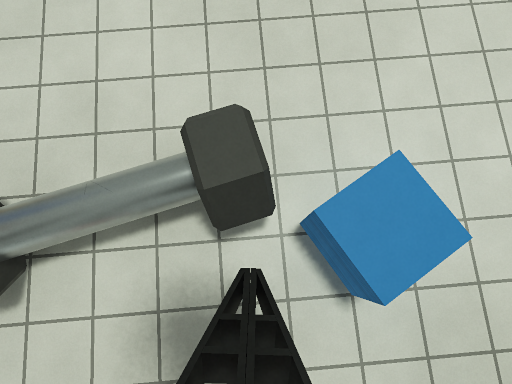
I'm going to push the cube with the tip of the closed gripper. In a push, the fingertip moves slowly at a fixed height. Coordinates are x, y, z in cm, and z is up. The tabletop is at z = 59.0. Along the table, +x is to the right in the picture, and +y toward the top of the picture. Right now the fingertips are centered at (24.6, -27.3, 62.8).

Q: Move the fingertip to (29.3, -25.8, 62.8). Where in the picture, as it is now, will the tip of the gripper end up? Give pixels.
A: (361, 241)

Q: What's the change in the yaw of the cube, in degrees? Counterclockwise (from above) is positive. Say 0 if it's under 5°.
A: 0

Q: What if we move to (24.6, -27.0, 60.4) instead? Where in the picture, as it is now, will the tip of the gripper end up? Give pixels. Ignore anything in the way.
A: (251, 270)

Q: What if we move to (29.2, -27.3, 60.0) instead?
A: (345, 276)

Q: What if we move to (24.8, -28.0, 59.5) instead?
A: (256, 289)

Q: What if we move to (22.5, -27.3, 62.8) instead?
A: (200, 279)

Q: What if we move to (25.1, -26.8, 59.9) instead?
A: (261, 264)

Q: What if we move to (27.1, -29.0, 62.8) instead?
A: (312, 322)
